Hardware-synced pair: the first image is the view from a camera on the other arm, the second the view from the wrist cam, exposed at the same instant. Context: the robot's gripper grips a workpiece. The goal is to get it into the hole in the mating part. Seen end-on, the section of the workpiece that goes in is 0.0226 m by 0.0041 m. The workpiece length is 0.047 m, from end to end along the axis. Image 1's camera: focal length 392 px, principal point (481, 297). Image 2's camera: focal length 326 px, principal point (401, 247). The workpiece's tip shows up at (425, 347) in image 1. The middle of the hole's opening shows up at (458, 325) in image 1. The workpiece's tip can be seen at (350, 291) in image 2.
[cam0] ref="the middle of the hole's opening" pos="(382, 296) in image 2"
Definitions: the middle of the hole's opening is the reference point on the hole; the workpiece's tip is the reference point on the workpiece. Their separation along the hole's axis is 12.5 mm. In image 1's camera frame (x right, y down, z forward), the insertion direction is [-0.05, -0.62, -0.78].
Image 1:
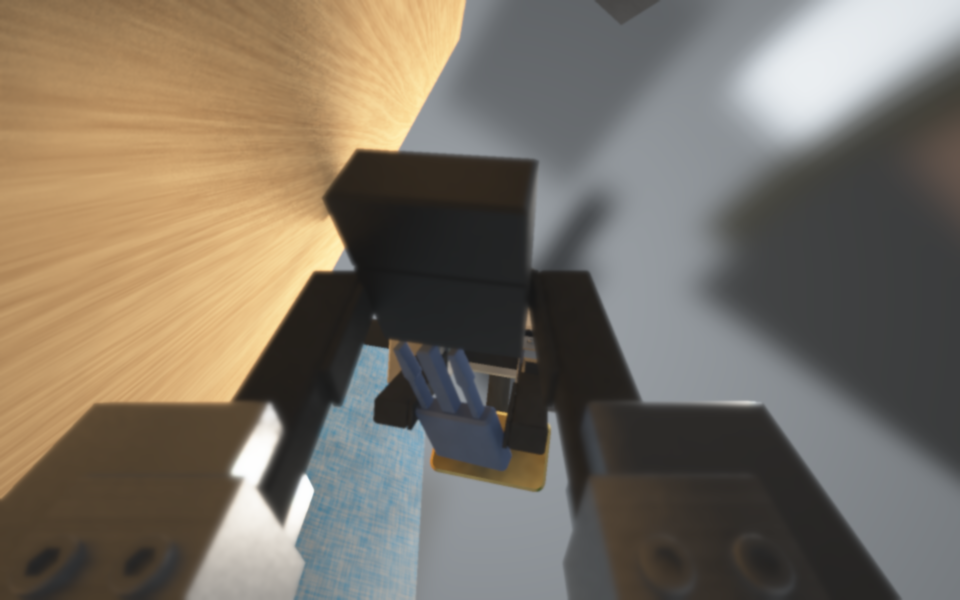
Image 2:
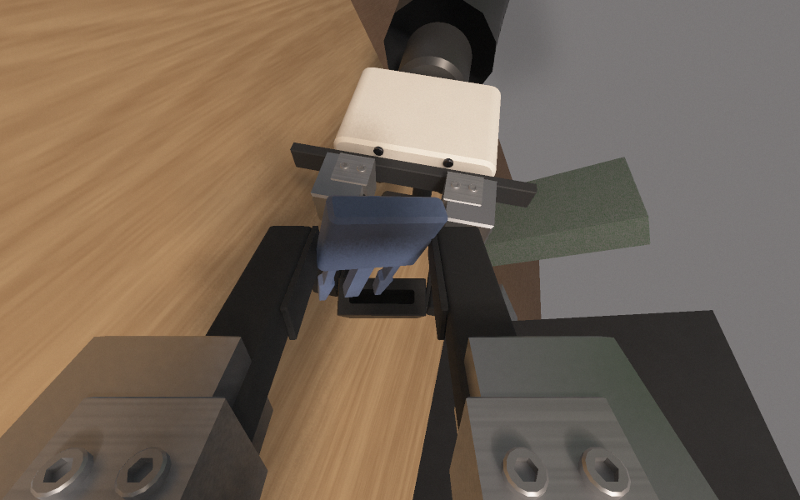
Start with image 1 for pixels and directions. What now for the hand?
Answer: Swing the workpiece's tail end 7 deg to the left and 22 deg further from the camera, pivoting on its leading end. Turn it 10 deg clockwise, as seen from its tail end. Shift the workpiece 9.4 mm to the right and 4.1 mm nearer to the camera. Then slide it straight in.

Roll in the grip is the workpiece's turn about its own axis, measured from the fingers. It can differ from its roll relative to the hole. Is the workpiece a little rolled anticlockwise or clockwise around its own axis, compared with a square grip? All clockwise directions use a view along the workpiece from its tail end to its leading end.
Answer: anticlockwise
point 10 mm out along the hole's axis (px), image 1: (462, 346)
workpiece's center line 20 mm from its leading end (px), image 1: (448, 398)
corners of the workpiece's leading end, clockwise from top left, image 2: (317, 288), (378, 283), (380, 294), (319, 300)
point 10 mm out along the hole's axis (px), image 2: (381, 293)
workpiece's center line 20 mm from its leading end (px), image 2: (363, 264)
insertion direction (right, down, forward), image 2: [-0.04, 0.23, 0.97]
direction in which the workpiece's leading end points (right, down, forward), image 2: [-0.31, 0.49, 0.81]
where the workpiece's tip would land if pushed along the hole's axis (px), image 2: (354, 295)
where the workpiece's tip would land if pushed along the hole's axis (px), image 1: (417, 321)

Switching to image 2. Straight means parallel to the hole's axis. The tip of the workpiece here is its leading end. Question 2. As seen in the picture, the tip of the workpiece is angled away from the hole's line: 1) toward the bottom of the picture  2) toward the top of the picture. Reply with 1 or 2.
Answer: 1

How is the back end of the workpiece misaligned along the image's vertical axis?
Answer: Tilted up
